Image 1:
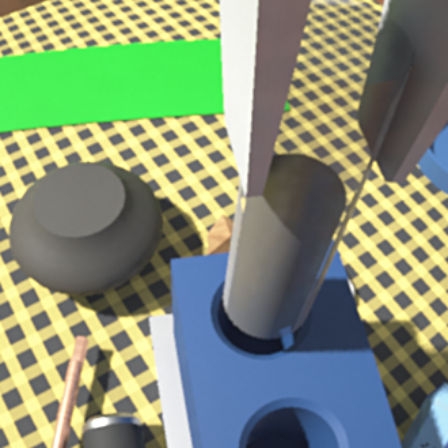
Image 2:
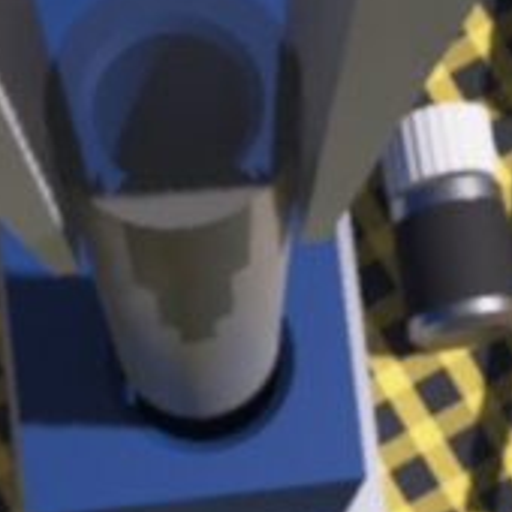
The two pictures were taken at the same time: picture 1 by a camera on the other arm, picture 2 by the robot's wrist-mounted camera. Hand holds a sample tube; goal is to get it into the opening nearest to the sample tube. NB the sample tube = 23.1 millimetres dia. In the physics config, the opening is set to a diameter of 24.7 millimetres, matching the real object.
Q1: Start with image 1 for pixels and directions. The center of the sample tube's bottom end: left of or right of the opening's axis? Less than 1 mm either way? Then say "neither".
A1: neither
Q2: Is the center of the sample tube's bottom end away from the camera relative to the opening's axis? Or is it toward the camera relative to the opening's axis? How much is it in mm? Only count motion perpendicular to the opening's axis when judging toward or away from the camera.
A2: 0.7 mm toward
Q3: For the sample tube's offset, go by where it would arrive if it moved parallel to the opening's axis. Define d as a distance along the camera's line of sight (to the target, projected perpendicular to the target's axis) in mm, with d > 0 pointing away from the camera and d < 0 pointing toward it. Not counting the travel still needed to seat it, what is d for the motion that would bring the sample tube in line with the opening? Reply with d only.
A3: 0.7
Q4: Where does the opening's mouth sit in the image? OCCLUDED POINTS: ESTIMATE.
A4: (261, 312)
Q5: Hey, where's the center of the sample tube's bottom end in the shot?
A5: (266, 300)
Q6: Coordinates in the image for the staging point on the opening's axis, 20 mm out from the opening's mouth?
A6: (271, 276)
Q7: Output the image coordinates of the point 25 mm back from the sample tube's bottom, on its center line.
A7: (281, 249)
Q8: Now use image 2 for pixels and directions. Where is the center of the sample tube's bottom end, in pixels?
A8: (197, 339)
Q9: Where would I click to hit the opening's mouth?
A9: (199, 359)
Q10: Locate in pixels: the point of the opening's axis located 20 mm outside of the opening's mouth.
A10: (196, 324)
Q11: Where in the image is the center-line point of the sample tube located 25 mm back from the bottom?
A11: (192, 289)
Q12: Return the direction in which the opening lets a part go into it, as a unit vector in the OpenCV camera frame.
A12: [0.08, 0.07, 0.99]
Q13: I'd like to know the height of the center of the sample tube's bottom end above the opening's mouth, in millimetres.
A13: 8.7
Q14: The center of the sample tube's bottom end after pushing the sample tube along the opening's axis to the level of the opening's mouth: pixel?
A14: (199, 354)
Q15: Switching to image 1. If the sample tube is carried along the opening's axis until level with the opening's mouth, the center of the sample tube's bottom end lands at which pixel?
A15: (262, 314)
